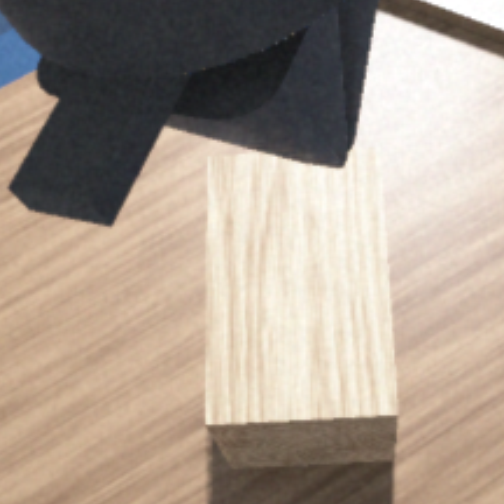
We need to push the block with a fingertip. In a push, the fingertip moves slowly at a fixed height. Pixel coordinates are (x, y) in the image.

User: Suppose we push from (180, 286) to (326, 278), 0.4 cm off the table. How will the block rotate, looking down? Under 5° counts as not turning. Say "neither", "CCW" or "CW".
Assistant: CW
